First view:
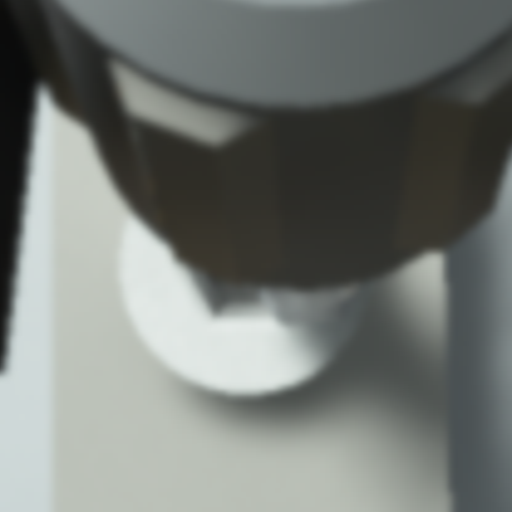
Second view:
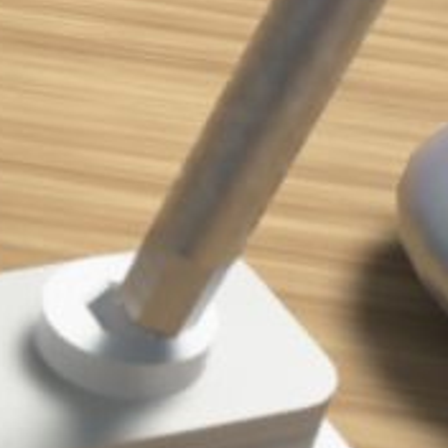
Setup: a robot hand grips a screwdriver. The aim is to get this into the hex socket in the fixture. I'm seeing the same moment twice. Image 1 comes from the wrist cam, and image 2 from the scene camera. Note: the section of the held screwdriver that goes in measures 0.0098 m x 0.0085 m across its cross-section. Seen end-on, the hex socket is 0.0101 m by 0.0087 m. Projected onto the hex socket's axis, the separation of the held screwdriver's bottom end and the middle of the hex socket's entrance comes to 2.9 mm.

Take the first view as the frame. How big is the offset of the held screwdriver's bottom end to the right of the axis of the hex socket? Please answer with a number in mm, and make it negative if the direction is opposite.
+4.7
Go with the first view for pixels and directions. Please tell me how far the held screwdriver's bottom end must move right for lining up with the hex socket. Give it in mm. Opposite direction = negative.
-4.7
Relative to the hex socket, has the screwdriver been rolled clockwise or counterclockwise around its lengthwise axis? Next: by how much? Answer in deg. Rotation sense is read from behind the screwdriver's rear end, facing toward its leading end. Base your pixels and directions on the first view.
0°
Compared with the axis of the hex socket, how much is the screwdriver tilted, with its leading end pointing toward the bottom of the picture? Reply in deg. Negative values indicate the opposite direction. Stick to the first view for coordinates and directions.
+15
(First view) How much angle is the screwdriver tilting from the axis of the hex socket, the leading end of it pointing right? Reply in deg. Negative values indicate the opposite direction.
-1
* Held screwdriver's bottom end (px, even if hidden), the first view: (307, 267)
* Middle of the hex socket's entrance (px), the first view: (247, 263)
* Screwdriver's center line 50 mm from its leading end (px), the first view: (304, 107)
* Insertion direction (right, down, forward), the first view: [0.00, 0.15, 0.99]
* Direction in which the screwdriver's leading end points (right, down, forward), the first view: [-0.02, 0.40, 0.91]
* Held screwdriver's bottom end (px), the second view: (153, 314)
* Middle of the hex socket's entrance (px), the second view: (129, 309)
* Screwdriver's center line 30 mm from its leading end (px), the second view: (284, 78)
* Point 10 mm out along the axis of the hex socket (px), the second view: (147, 236)
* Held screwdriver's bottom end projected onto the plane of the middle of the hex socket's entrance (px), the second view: (147, 335)
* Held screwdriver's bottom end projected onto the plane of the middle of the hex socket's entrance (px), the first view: (308, 264)
